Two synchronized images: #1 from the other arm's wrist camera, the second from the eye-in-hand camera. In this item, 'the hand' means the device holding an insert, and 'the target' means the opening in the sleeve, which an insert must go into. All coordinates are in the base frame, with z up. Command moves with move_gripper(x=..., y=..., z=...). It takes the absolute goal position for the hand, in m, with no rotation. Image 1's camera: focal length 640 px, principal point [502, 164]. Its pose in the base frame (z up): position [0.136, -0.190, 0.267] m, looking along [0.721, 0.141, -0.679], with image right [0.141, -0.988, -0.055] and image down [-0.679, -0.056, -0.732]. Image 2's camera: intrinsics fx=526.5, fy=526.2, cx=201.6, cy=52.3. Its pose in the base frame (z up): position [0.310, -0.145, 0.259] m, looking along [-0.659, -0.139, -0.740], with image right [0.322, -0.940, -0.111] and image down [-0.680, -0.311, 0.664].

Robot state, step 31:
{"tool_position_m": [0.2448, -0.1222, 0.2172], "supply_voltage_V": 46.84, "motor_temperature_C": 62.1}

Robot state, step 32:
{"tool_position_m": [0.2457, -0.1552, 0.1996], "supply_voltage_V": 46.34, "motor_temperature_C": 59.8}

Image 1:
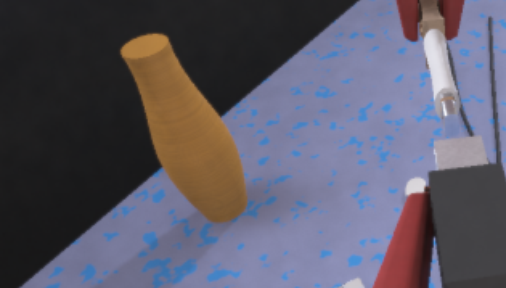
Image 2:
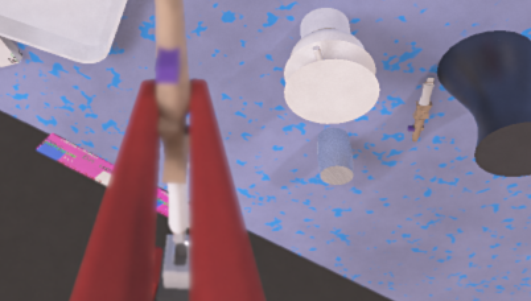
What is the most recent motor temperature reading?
59.8 C

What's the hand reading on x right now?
0.2457 m

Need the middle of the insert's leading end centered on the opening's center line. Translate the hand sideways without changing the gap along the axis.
move_gripper(x=0.2457, y=-0.1551, z=0.1996)
